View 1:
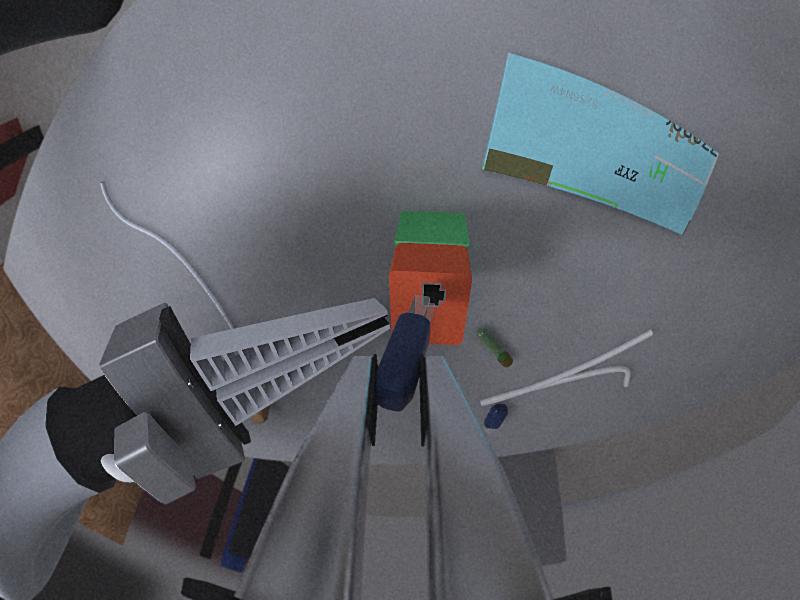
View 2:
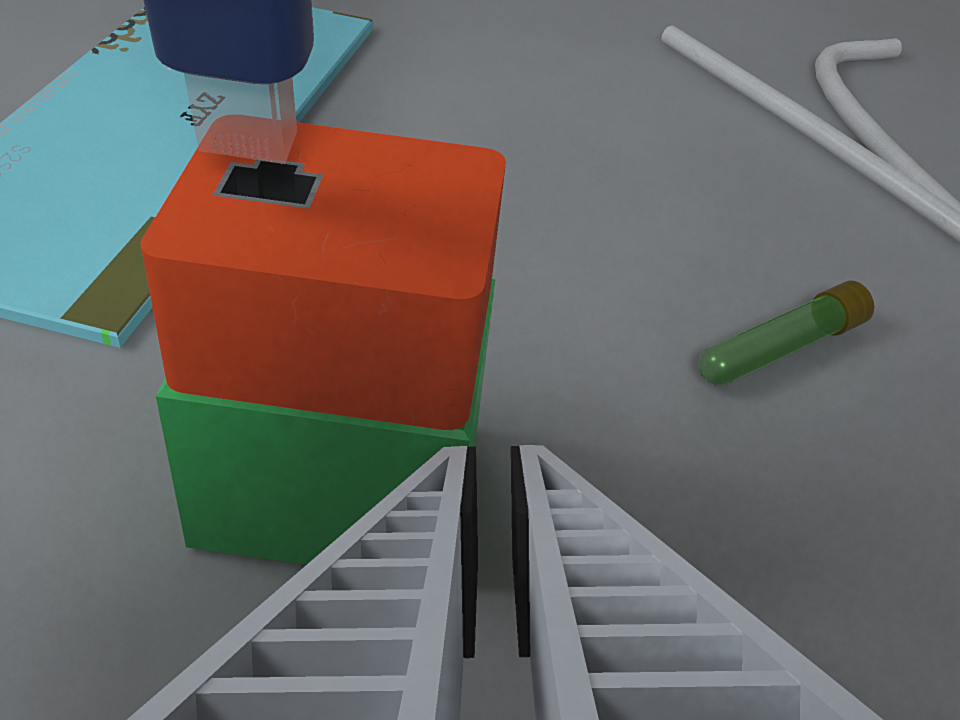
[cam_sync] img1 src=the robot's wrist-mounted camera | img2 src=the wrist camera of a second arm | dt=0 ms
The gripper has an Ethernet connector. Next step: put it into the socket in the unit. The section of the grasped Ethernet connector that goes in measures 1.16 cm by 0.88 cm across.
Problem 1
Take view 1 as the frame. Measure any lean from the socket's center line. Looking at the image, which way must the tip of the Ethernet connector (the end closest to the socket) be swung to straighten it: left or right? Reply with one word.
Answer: left

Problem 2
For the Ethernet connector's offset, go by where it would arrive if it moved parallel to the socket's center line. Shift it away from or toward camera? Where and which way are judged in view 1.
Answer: Away

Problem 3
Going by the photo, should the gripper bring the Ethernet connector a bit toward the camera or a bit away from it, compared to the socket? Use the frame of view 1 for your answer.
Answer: A bit away from the camera, 1.1 mm.

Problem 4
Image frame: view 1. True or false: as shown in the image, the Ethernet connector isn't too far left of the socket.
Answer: False

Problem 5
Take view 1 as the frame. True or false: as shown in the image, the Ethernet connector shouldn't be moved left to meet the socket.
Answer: True

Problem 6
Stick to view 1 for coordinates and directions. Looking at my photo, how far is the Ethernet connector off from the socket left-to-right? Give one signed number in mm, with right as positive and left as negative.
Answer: -3.8 mm
